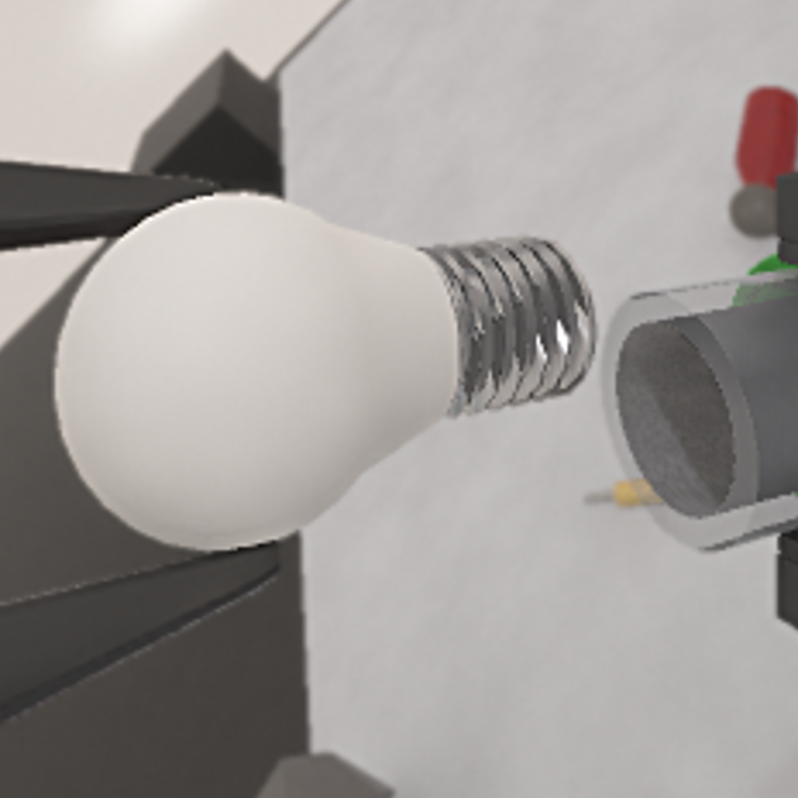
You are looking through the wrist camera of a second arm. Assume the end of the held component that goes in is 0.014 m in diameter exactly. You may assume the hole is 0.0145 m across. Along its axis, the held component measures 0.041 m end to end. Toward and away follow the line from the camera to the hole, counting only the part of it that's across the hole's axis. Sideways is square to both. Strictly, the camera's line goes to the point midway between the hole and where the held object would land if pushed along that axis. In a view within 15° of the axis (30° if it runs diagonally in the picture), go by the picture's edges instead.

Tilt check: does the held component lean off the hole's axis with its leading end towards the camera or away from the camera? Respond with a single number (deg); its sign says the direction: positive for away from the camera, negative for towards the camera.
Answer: 8

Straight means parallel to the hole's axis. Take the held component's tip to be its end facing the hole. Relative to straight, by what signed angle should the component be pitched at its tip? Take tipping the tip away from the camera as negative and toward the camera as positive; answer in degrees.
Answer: +8°

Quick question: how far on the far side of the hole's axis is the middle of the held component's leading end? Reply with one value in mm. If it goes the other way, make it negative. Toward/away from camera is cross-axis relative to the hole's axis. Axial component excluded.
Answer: 8.8
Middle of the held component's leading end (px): (547, 313)
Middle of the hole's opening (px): (670, 417)
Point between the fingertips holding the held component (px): (245, 364)
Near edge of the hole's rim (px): (728, 411)
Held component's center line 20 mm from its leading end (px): (345, 344)
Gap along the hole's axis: 3.7 mm
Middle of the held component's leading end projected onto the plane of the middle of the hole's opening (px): (583, 307)
